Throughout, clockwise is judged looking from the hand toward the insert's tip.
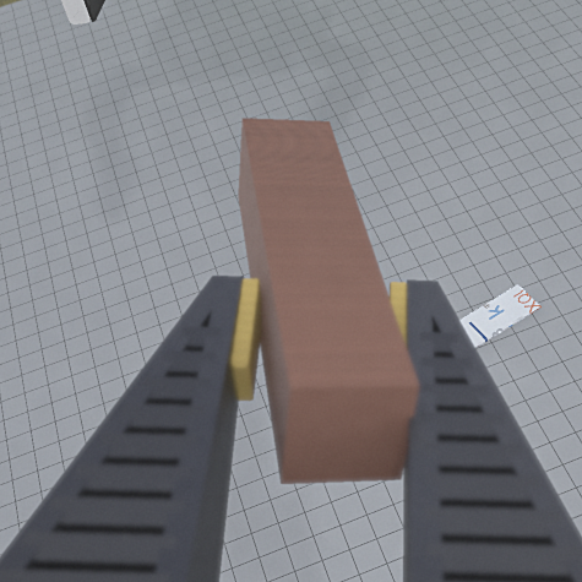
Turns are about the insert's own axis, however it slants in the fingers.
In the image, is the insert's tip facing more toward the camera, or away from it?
Away
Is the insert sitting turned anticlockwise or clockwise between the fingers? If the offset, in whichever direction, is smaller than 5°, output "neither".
Clockwise
